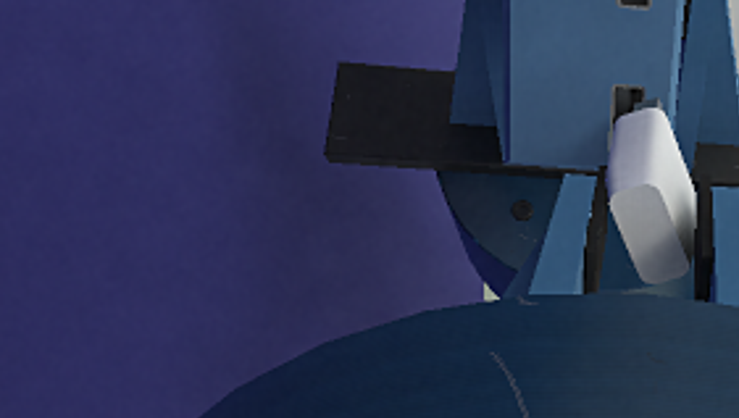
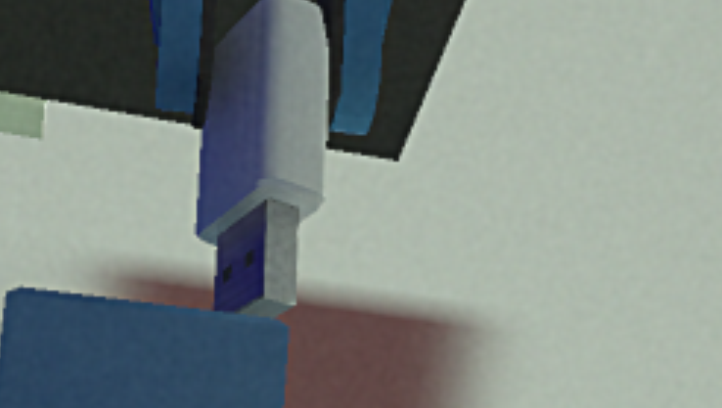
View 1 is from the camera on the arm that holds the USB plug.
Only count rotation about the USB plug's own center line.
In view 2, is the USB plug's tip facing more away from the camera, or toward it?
Toward

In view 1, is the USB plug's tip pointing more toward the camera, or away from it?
Away

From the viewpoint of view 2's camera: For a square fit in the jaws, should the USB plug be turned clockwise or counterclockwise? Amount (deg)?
23° counterclockwise

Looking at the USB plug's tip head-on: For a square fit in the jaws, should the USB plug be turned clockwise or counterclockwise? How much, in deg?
23° counterclockwise
